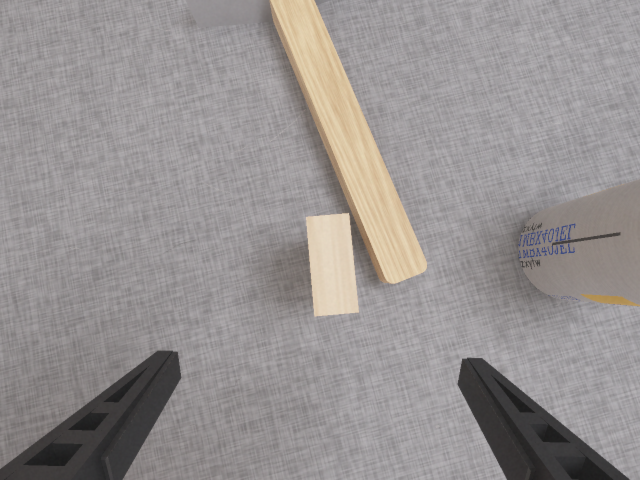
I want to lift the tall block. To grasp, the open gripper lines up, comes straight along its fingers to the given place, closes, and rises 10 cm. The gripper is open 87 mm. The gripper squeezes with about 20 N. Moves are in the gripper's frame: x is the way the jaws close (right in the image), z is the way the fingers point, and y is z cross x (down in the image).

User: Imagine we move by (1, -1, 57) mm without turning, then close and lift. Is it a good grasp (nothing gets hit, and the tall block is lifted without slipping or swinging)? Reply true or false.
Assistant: true
